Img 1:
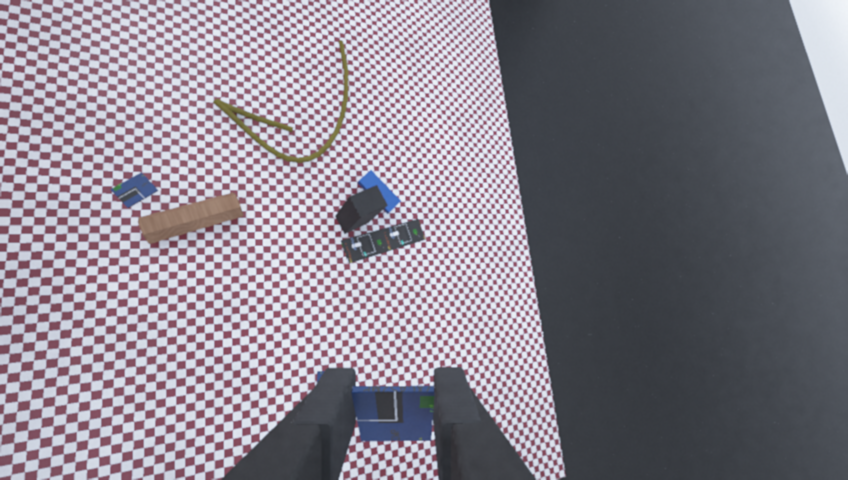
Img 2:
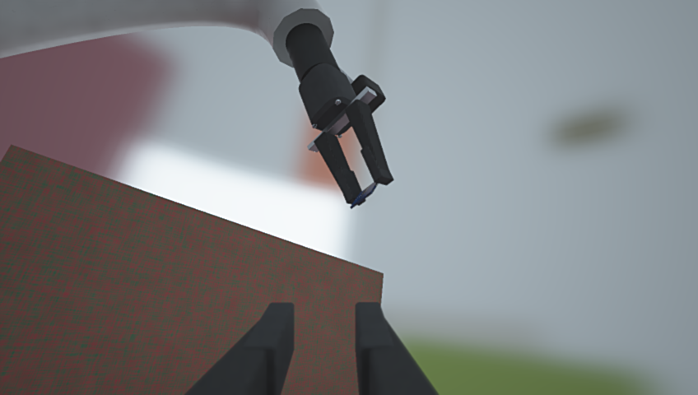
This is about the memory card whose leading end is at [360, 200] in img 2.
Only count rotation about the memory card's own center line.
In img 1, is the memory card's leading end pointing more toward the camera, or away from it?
Away

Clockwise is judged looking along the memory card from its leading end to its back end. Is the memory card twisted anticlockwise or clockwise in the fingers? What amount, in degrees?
0.0 deg
